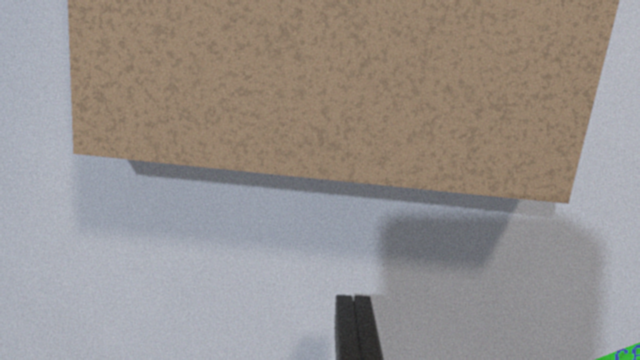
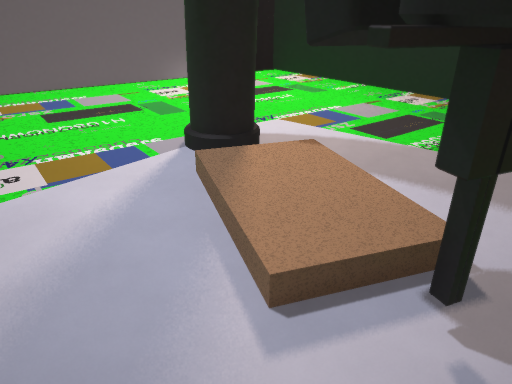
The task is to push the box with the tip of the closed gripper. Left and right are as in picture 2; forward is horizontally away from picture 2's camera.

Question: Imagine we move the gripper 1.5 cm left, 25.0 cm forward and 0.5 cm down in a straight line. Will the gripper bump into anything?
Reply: Yes
